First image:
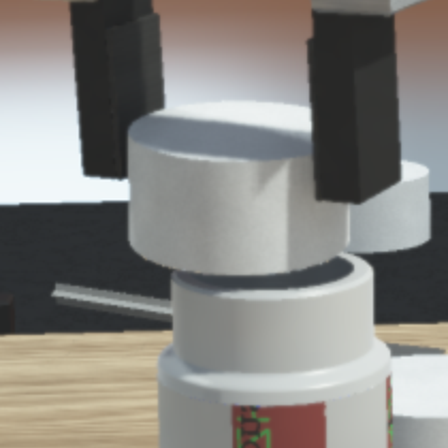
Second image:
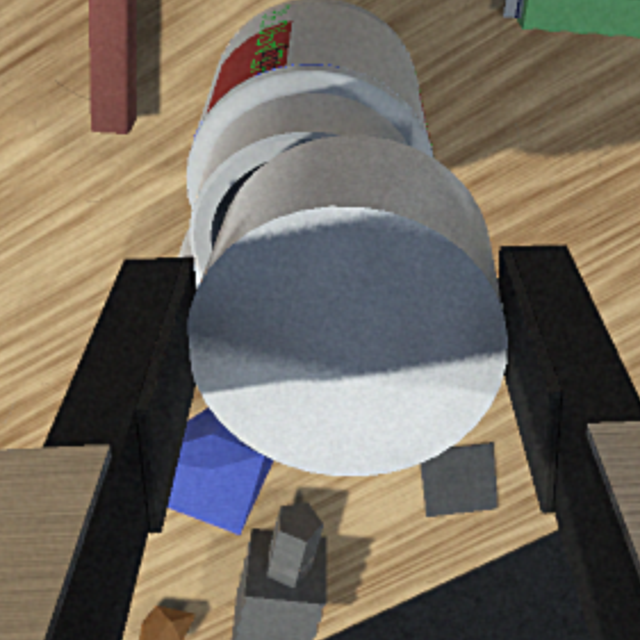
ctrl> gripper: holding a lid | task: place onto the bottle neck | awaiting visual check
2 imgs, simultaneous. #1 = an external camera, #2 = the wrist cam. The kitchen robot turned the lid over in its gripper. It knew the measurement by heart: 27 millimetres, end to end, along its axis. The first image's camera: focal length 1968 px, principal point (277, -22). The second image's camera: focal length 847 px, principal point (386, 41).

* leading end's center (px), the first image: (239, 238)
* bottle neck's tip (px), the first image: (272, 268)
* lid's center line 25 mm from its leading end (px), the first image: (239, 139)
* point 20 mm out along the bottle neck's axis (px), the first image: (270, 187)
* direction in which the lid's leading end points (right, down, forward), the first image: [-0.01, 0.98, 0.19]
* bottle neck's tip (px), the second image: (309, 239)
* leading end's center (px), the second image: (355, 258)
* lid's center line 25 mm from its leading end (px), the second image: (347, 340)
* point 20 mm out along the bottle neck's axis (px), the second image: (306, 304)
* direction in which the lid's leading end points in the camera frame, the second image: [0.02, -0.31, 0.95]
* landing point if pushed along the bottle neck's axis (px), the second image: (354, 239)
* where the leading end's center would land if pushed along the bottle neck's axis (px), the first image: (240, 264)
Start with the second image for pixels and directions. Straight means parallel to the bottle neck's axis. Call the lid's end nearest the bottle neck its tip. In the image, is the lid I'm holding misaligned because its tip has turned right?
Yes
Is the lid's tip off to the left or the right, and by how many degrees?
The right, 4°
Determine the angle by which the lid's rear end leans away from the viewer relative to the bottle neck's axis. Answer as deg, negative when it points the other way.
-4
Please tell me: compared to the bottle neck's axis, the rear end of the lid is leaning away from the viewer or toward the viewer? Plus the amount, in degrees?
toward, 4°
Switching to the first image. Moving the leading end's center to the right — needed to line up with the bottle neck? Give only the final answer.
yes
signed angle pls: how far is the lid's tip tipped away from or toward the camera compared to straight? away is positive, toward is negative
+5°
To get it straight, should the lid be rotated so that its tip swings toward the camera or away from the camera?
Toward the camera
